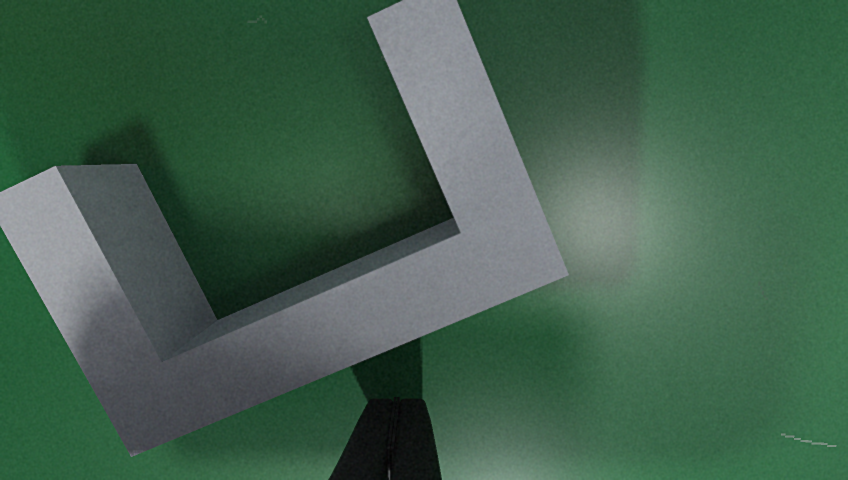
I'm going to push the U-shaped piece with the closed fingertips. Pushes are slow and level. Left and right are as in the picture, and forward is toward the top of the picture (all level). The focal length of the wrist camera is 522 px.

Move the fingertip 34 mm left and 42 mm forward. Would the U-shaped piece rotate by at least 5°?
Yes
